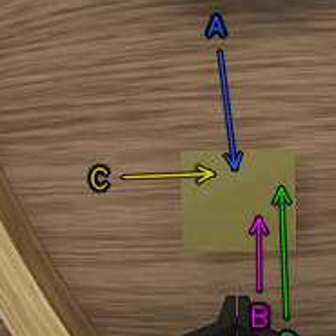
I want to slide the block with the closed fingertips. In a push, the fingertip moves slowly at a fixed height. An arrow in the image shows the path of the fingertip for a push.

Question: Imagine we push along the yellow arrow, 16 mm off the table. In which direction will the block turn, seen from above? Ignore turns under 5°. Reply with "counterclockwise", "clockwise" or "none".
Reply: clockwise

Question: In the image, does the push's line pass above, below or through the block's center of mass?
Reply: Above it

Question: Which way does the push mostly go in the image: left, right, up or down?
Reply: right

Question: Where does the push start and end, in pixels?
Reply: From [123, 177] to [212, 173]
